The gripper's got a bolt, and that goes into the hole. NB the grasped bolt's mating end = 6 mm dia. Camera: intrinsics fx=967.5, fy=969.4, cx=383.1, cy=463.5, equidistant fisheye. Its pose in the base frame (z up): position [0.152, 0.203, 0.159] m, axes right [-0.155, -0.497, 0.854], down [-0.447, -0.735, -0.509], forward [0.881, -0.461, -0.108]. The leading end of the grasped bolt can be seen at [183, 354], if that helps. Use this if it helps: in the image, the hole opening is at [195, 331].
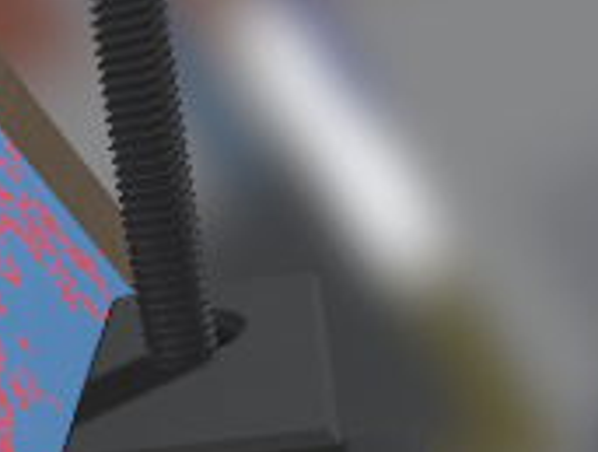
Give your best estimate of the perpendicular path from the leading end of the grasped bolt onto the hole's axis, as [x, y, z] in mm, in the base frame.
[4.5, 0.0, 1.0]
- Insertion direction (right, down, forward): [0.06, 0.83, 0.55]
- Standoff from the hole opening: 0.2 mm
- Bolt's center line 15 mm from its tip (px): [153, 177]
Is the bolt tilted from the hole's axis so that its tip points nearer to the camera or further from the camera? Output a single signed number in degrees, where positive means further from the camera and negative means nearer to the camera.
0.0
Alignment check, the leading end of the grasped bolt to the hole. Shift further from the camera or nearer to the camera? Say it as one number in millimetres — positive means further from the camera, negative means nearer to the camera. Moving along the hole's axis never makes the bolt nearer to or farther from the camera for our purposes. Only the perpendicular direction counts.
4.4
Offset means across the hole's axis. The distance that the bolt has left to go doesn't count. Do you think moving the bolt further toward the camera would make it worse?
Yes
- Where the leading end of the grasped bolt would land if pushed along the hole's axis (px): [183, 355]
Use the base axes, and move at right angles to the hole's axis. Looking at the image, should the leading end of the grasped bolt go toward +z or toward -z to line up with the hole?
+z
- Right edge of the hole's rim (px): [233, 324]
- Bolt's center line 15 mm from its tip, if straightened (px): [153, 177]
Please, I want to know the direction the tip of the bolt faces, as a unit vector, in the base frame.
[0.11, -0.90, -0.43]
